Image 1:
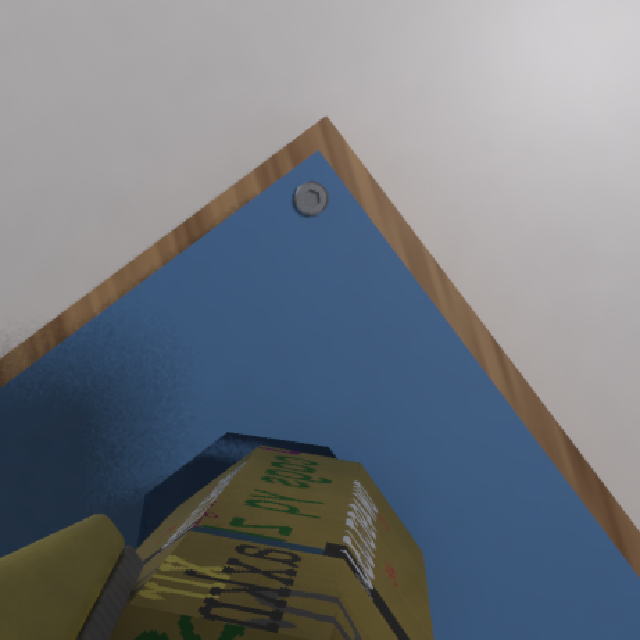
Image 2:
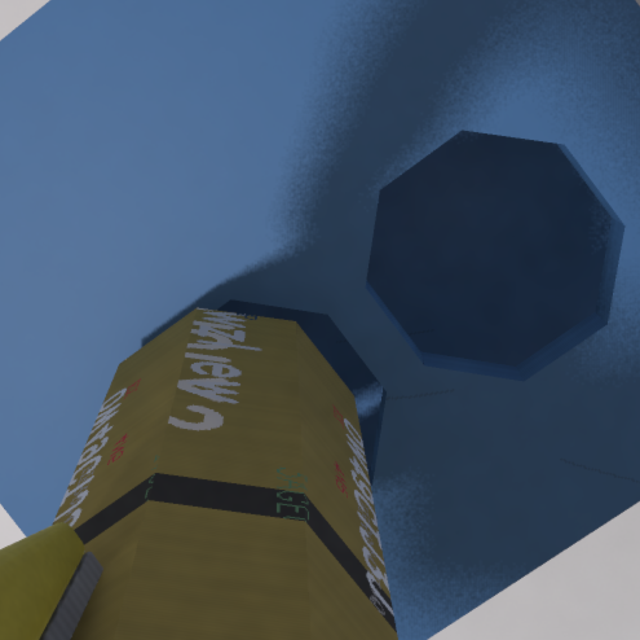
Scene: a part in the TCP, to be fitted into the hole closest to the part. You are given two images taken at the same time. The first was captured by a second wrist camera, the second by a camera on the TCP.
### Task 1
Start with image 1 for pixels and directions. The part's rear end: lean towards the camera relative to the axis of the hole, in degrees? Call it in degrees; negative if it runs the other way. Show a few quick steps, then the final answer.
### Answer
If it were straight, the part would be seen about 21° from end-on
It's seen about 17° from end-on
Its rear end leans 21 - 17 = 4° closer to the camera, so its tip points farther from the camera
Answer: +4
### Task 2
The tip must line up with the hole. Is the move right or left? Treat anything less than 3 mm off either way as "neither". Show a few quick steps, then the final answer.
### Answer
Tip at x=290, y=584, hole at x=259, y=566
Gap along the axis ≈ 4.5 mm
Pushed straight in, it lands at x=291, y=572
Its miss has a component of 32.2 px right
Scale that way ≈ 6.59 px/mm
Offset = 32.2 / 6.59 = 4.9 mm
Answer: Left
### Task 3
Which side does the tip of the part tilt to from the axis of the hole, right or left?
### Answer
Right
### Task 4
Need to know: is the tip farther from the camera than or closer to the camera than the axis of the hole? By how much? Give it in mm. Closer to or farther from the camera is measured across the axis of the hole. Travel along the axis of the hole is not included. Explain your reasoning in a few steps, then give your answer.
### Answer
Image 1: tip at x=290, y=584, hole at x=259, y=566
Image 2: tip at x=230, y=425, hole at x=263, y=419
Let g be the gap along the axis, d the offset away from image 1's camera, and s the offset to the right in image 1
s ≈ 4.9 mm
In image 1 it looks 1.6 mm out along the axis: 0.34 g + 0.94 d - 0.04 s = 1.6
In image 2 it looks 1.9 mm out along the axis: 0.4 g - 0.92 d + 0.07 s = 1.9
Solving: g = 4.5 mm, d = 0.3 mm
Answer: Farther, 0.3 mm
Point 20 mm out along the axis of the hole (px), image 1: x=249, y=624
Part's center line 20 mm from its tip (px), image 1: x=274, y=632
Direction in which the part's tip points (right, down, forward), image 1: [0.07, 0.18, 0.98]
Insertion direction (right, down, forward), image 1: [0.00, 0.10, 1.00]
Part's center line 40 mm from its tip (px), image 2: x=211, y=597
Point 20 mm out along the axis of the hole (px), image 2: x=251, y=477
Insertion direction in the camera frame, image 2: [0.08, -0.10, 0.99]
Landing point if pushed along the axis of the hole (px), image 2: x=233, y=413
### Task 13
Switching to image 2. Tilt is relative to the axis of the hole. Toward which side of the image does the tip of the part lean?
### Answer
Left
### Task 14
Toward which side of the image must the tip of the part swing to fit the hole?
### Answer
Right
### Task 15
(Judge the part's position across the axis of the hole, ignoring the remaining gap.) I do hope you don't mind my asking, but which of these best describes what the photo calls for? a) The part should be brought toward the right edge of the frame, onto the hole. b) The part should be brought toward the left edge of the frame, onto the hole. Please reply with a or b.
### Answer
a
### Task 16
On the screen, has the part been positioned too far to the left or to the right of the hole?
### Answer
It has been positioned too far to the left.
